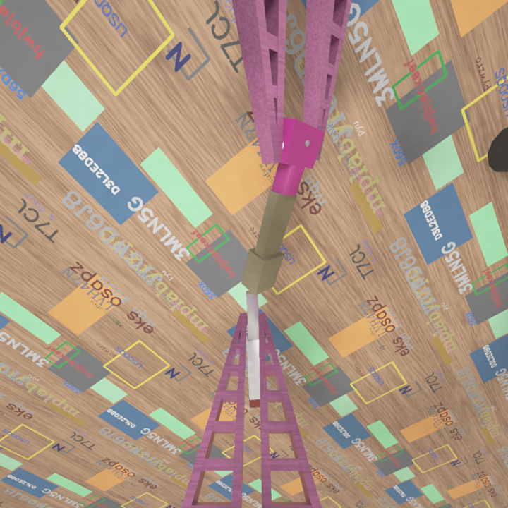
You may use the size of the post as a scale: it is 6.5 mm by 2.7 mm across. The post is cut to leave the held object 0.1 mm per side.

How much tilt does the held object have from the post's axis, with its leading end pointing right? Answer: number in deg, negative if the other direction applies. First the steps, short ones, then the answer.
Leading end at (257, 285)
50 mm back along its center line: (285, 186)
If it were straight, that would be at (256, 182)
The difference has a component of 28.9 px right
At about 2.5 px/mm, that's 28.9 / 2.5 = 11.6 mm
Its back end leans asin(11.6 / 50) = 13° that way, so its leading end points left
So: -13
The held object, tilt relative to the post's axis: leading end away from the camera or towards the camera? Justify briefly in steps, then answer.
If it were straight, the held object would be seen about 56° from end-on
It's seen about 53° from end-on
Its back end leans 56 - 53 = 3° towards the camera, so its leading end points away from the camera
So: away
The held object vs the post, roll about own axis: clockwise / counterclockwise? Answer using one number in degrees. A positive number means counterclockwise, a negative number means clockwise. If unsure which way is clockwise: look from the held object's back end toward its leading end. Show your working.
Across its leading end, its midline runs from (250, 279) to (264, 291)
Matched to the post, that would run from (256, 278) to (258, 292)
So it's rolled about 38° counterclockwise
So: +38
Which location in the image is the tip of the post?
(251, 292)
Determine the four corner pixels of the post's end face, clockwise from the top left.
(245, 290), (257, 290), (258, 293), (245, 293)
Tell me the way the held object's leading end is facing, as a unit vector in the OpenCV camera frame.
[-0.21, 0.85, 0.47]
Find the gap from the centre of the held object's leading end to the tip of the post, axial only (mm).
4.6 mm
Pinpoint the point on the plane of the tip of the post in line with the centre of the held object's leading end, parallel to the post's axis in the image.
(257, 292)
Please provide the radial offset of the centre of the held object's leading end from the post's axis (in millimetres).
3.1 mm
